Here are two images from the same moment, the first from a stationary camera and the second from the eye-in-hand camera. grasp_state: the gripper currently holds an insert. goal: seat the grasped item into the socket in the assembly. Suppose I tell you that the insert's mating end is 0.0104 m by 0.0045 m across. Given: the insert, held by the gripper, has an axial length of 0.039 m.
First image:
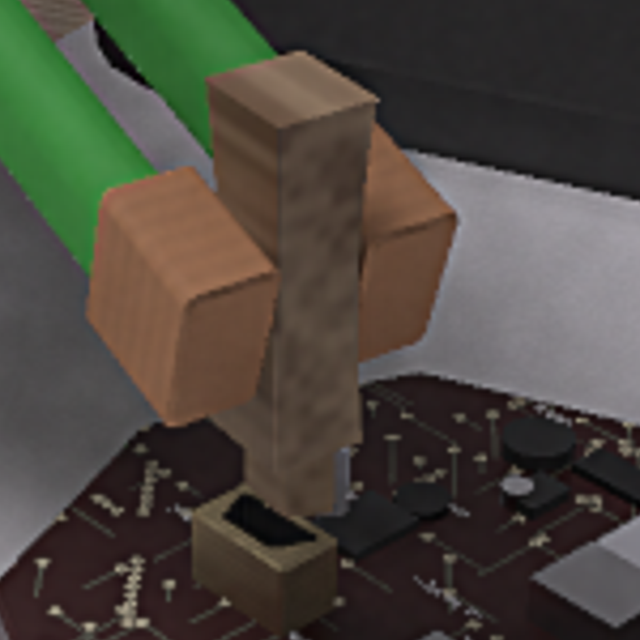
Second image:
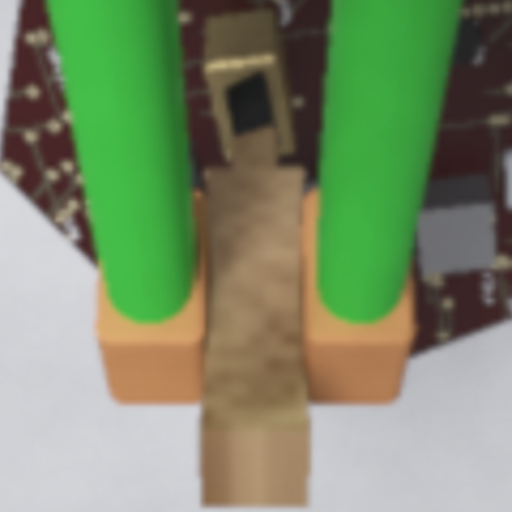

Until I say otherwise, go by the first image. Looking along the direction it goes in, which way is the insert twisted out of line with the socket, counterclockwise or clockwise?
It's twisted 9° clockwise out of line.

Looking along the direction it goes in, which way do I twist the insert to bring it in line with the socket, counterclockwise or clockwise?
Twist it 9° counterclockwise.

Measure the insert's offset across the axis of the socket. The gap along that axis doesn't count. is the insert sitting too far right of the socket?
yes

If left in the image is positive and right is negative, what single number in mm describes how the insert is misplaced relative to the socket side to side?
-2 mm

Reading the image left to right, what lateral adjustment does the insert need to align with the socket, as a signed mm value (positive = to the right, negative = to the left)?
-2 mm

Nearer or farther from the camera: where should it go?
farther

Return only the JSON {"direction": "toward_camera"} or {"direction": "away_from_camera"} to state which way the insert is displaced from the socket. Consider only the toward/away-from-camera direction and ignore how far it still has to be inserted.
{"direction": "toward_camera"}
